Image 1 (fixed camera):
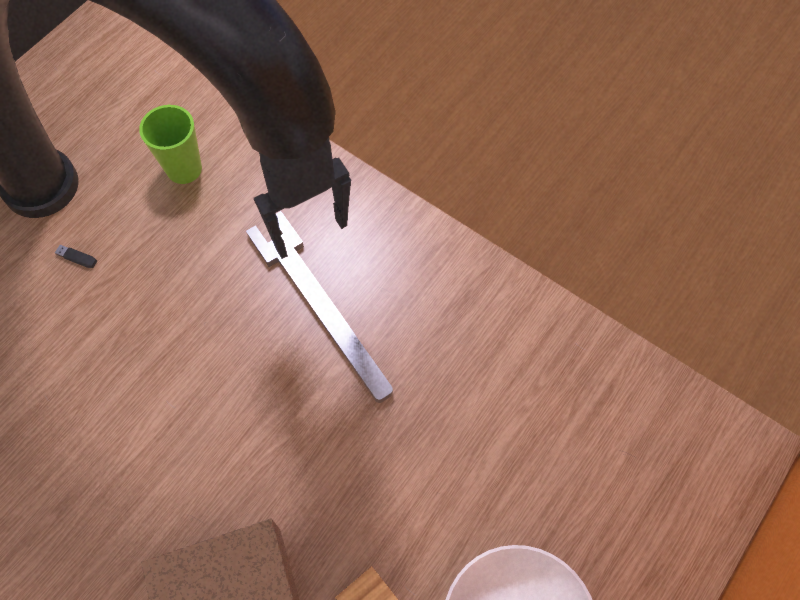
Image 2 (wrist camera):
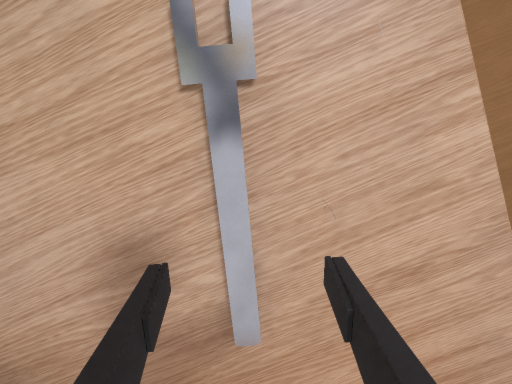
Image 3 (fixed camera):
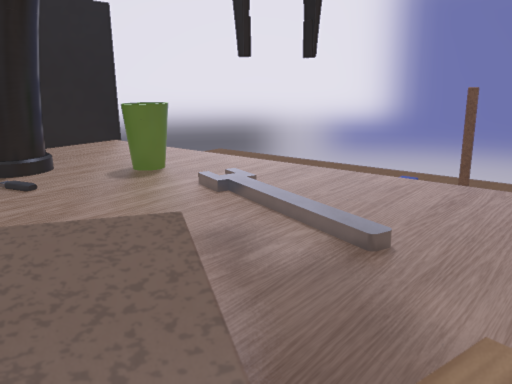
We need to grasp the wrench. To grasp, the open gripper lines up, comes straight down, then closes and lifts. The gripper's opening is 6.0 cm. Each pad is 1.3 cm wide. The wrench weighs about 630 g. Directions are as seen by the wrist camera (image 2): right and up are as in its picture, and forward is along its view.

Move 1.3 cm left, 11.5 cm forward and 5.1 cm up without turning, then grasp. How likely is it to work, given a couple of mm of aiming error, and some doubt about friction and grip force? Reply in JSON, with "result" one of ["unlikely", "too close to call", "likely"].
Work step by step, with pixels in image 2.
Open fingertips: (188, 165) and (275, 162)
Their height above the table: 0.7 cm
Way in: clear.
The fingers overlap it by 0.5 cm from their tips.
Width at the pads: 2.1 cm
Once gripped, the pads press on it head-on.
Weight: about 630 g
Center of mass: (230, 180), 1.2 cm horizontally from the middle of where it's gripped
The pads can hold that.
Answer: {"result": "likely"}

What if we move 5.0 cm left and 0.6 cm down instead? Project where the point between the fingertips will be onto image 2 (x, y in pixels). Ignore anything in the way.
(118, 289)

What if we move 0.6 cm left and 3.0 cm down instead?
(232, 350)
